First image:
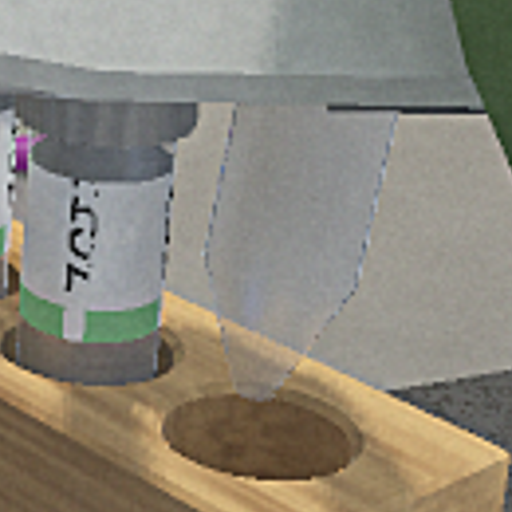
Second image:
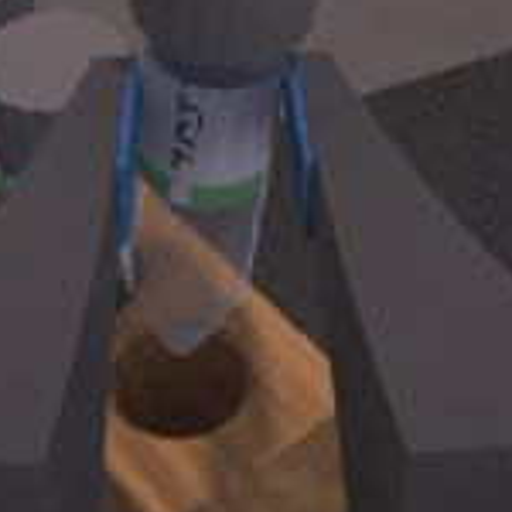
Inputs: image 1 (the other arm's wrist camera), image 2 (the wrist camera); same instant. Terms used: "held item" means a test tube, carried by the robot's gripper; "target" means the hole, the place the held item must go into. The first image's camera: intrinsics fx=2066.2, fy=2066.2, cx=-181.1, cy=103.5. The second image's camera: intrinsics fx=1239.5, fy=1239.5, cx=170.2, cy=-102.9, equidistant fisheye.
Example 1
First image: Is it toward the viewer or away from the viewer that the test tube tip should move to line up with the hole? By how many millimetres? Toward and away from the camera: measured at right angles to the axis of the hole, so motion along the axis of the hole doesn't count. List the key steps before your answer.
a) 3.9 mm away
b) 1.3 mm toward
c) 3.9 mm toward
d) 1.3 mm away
The first image: bottom at [252, 392], hole at [257, 428]
The second image: bottom at [179, 343], hole at [178, 376]
Let g be the gap along the axis, d the offset away from the first image's camera, and s the offset to the right in the first image
s ≈ -0.8 mm
In the first image it looks 3.5 mm out along the axis: 0.89 g + 0.46 d = 3.5
In the second image it looks 4.3 mm out along the axis: 0.56 g + 0.78 d - 0.26 s = 4.3
Solving: g = 1.9 mm, d = 3.9 mm
Final answer: c
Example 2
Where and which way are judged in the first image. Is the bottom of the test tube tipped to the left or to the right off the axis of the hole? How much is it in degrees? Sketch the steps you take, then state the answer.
Bottom at [252, 392]
20 mm back along its center line: [294, 204]
If it were straight, that would be at [272, 203]
The difference has a component of 21.8 px to the right
At about 10.75 px/mm, that's 21.8 / 10.75 = 2.0 mm
Its top leans asin(2.0 / 20) = 6° that way, so its bottom points to the left
Final answer: 6° left
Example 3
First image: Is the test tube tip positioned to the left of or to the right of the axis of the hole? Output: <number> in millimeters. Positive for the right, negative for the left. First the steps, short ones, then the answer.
Bottom at [252, 392], hole at [257, 428]
Gap along the axis ≈ 2.0 mm
Pushed straight in, it lands at [250, 410]
Its miss has a component of 8.8 px to the left
Scale that way ≈ 10.47 px/mm
Offset = 8.8 / 10.47 = 0.8 mm
Final answer: -0.8
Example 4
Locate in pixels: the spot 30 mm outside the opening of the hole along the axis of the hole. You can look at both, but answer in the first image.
[288, 139]
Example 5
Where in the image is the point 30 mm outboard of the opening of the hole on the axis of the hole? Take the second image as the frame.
[169, 226]
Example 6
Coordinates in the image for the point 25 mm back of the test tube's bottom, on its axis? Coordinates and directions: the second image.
[195, 217]
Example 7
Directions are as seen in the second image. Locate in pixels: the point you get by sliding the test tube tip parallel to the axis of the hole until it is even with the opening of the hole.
[179, 352]
